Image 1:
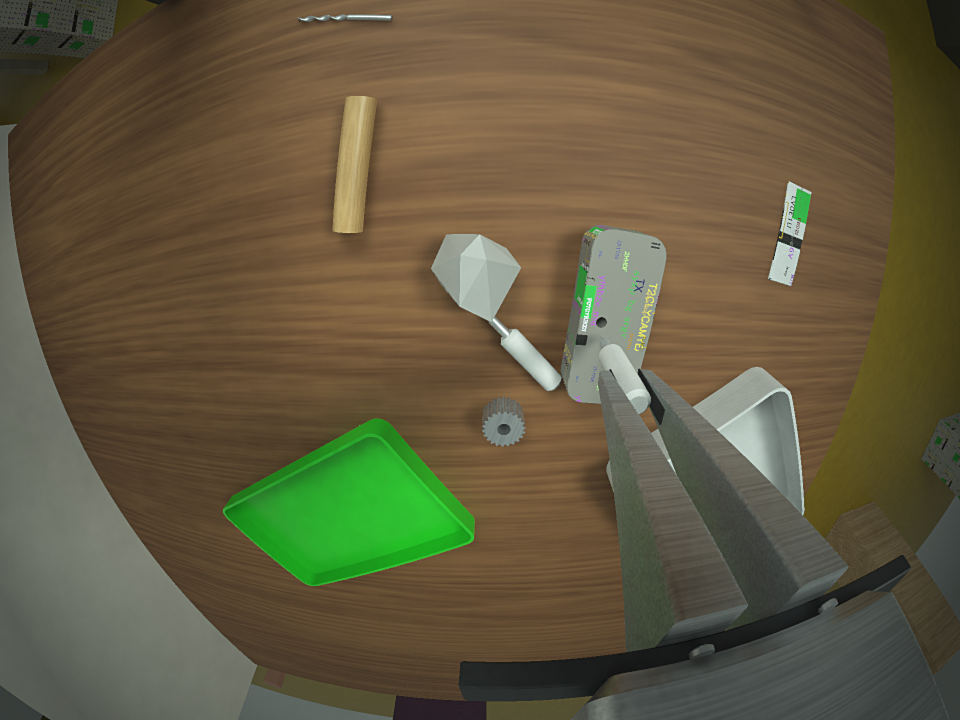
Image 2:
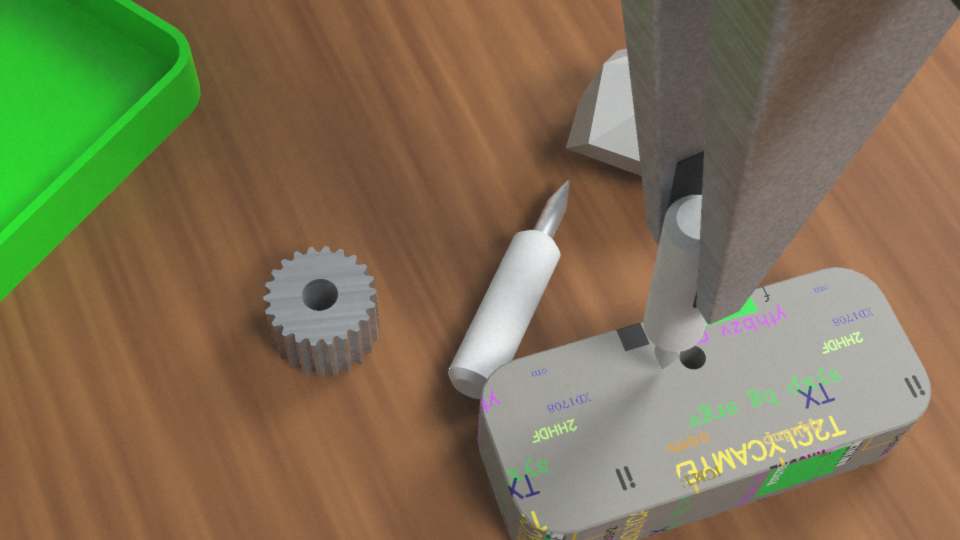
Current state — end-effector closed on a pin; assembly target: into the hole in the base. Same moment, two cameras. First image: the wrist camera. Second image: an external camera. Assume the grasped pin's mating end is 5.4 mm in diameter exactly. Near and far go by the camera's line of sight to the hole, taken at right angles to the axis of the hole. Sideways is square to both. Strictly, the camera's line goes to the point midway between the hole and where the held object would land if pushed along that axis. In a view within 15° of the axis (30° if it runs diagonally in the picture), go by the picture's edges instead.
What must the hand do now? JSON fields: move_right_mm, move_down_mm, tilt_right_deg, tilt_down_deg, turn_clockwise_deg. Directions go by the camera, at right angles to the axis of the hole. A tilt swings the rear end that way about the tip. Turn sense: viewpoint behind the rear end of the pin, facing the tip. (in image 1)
{"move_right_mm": -0.1, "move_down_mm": -8.0, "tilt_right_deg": 1, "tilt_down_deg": -3, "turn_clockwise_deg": 0}

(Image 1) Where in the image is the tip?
(600, 337)

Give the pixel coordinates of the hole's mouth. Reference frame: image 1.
(601, 322)

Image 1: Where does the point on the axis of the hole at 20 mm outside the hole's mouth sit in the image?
(611, 336)

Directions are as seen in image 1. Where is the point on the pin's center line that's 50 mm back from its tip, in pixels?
(627, 386)

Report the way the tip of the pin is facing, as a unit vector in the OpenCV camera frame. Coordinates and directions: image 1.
[0.04, -0.46, 0.88]

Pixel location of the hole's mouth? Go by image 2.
(692, 357)

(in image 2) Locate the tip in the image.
(662, 367)

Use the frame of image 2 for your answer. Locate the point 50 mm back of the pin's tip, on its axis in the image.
(690, 258)

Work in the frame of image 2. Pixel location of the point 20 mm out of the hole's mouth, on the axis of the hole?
(708, 317)

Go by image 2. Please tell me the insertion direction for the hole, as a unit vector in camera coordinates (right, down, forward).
[-0.03, 0.49, 0.87]

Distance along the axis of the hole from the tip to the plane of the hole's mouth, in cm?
0.1 cm

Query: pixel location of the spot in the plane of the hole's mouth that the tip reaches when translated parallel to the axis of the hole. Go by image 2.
(661, 370)

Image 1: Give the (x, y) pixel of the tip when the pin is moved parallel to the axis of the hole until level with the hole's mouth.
(600, 336)

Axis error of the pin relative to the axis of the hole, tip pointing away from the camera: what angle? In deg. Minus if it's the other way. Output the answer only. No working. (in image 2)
1
